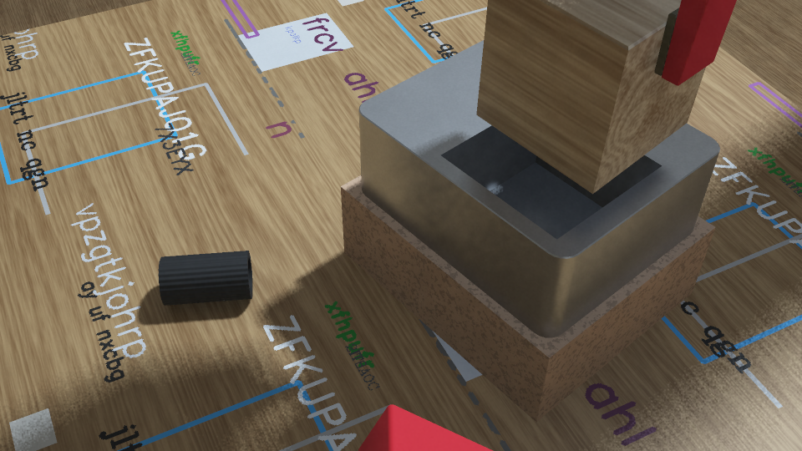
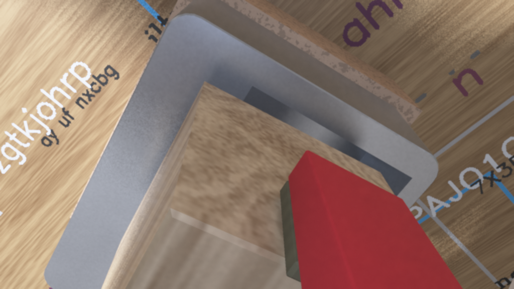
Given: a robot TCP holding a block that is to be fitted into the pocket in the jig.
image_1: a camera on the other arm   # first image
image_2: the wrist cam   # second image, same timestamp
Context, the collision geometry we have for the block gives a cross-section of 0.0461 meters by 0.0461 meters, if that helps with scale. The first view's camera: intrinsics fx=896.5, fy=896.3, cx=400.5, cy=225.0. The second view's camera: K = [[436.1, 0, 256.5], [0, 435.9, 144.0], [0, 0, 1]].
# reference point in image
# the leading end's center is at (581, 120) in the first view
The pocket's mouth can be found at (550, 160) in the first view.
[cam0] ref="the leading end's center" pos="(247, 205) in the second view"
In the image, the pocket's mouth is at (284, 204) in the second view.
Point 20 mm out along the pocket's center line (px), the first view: (559, 109)
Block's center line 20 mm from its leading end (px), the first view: (592, 68)
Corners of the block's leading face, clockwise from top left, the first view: (478, 116), (572, 57), (684, 123), (592, 193)
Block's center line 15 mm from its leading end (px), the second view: (248, 243)
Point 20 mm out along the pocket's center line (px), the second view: (288, 252)
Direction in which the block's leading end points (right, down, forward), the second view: [-0.04, -0.40, 0.91]
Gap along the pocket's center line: 10 mm
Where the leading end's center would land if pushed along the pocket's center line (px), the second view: (248, 183)
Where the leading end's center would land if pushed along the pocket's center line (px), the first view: (576, 146)

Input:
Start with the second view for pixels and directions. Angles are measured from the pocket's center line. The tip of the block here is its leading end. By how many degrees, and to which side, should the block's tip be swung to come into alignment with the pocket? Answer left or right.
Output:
3 degrees, right

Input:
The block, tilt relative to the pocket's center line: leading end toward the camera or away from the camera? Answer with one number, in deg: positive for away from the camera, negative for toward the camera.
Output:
+1

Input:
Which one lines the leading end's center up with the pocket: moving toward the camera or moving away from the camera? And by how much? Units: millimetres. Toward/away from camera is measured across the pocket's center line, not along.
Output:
Away, 7 mm

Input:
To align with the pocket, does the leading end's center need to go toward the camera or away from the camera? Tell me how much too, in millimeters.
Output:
Away, 7 mm

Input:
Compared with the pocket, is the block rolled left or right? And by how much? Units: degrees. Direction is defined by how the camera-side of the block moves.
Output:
Left, 2 deg

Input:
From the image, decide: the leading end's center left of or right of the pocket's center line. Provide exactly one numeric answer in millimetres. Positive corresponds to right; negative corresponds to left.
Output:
-9

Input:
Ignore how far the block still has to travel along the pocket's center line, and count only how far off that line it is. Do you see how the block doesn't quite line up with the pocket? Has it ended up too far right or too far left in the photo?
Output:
It's ended up too far left.
